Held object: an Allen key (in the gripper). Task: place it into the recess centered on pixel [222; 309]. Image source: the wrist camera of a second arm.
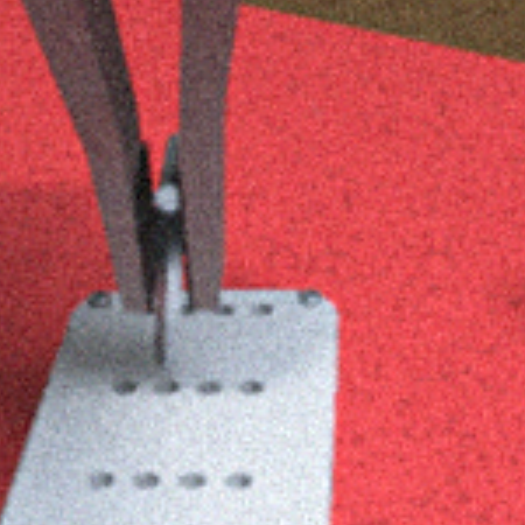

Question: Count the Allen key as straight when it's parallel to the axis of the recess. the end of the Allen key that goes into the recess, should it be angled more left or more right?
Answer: right

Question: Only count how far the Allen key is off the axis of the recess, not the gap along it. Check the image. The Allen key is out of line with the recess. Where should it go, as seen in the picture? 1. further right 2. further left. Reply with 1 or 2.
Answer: 1

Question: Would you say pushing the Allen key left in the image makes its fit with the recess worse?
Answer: Yes

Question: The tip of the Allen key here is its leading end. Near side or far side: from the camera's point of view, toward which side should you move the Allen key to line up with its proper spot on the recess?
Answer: Far side

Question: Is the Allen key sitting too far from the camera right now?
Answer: No

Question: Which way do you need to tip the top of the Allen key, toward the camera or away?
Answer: away
